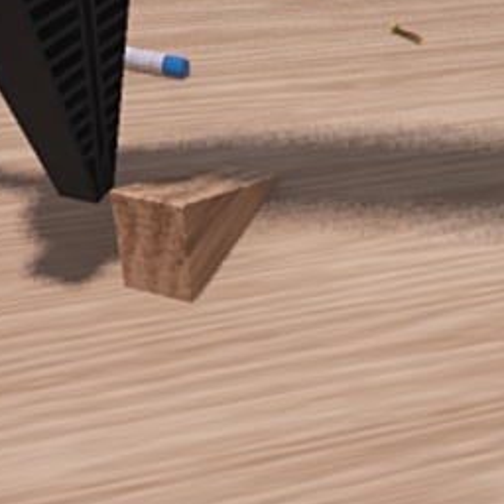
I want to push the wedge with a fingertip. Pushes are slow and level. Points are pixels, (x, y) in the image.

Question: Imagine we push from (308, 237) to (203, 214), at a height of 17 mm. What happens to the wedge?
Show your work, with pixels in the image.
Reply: In the image, it goes mostly left.
The center of mass is at (192, 217). Projected to the push's height, it's at (192, 212).
The push's line passes through the center of mass.
Pushing left, through the center of mass, slides it with almost no turn.
Answer: It slides along with almost no turn.
